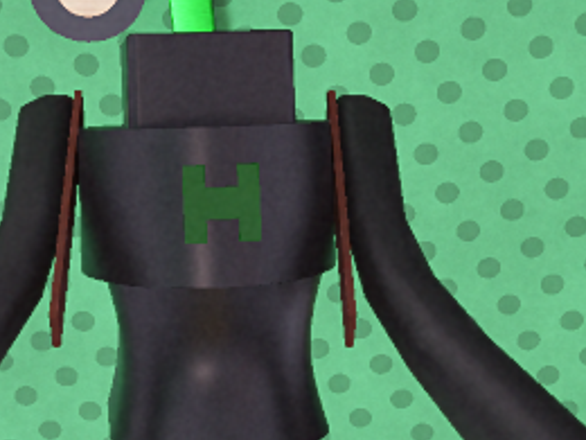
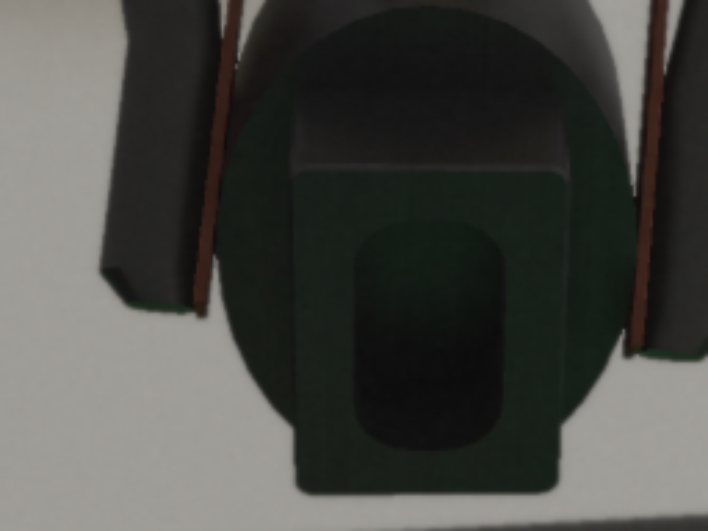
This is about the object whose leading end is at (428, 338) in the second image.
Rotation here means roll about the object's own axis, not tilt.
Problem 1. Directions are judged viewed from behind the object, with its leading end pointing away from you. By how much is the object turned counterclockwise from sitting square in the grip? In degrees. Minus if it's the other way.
-5
